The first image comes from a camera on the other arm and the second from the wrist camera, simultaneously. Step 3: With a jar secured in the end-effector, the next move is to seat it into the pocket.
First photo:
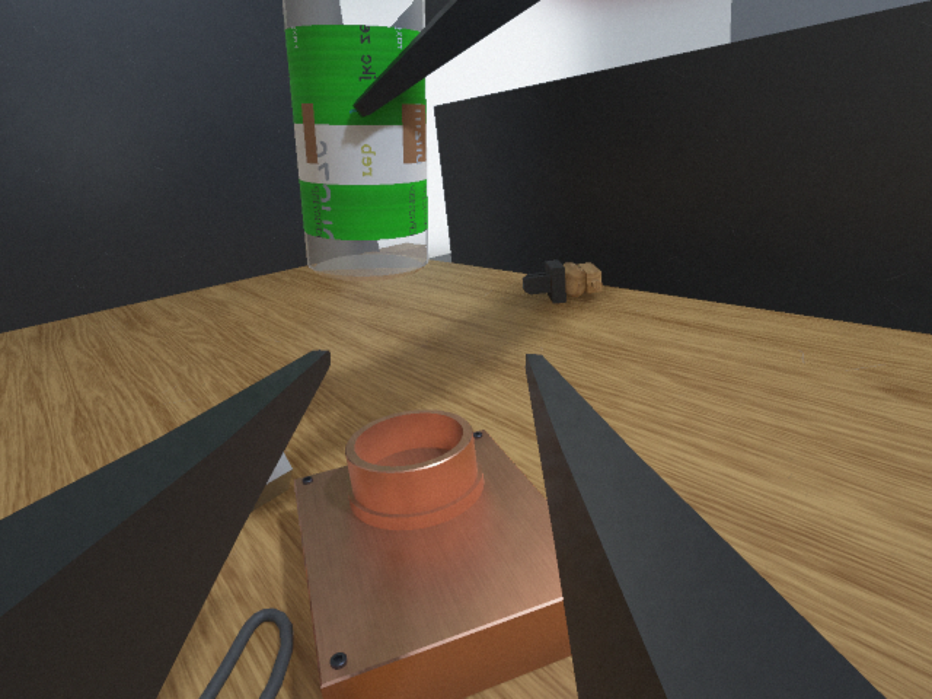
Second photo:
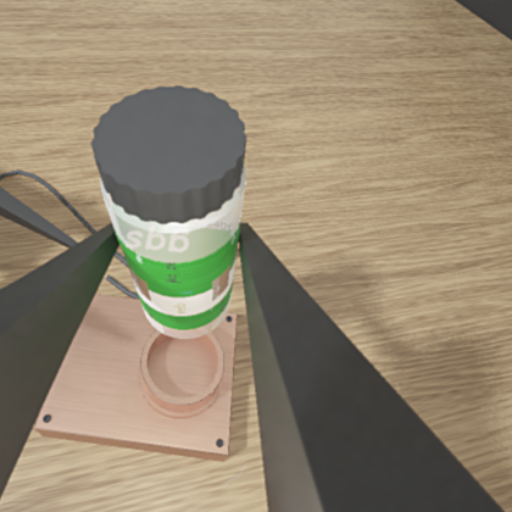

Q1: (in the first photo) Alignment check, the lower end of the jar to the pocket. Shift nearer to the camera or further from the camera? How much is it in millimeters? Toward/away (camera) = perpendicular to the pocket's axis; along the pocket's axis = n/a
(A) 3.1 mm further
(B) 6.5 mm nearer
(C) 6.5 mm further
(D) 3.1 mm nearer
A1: A
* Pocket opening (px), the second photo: (182, 359)
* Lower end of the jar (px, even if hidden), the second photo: (186, 296)
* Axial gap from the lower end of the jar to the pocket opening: 66.9 mm
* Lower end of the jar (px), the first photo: (369, 266)
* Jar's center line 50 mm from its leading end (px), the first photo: (360, 104)
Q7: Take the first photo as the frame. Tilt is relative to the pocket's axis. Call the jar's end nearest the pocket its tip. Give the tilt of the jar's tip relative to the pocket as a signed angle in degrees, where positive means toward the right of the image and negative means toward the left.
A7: -6°
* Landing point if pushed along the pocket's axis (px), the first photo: (398, 443)
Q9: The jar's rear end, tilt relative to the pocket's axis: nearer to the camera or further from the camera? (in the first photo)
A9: Nearer
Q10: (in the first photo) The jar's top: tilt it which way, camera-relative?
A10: Away from the camera.
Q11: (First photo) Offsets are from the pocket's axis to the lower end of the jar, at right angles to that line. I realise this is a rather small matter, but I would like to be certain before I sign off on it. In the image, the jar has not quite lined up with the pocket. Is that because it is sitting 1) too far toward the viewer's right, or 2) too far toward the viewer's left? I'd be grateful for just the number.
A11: 2
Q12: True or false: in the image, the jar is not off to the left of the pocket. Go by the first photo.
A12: False
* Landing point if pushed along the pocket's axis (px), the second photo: (180, 351)
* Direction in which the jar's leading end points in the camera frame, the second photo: [0.00, 0.57, 0.82]
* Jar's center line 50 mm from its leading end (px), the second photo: (180, 238)
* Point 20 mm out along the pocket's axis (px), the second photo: (184, 346)
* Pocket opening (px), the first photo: (409, 437)
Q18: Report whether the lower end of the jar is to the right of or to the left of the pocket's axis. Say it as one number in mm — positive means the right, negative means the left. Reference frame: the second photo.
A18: -2.3
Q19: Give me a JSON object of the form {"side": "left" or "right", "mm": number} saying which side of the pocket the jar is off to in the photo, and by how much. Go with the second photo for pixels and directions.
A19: {"side": "left", "mm": 2.3}
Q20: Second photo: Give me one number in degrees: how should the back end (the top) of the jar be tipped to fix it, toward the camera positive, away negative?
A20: -5°
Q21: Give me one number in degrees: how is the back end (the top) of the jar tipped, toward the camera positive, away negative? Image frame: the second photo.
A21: +5°
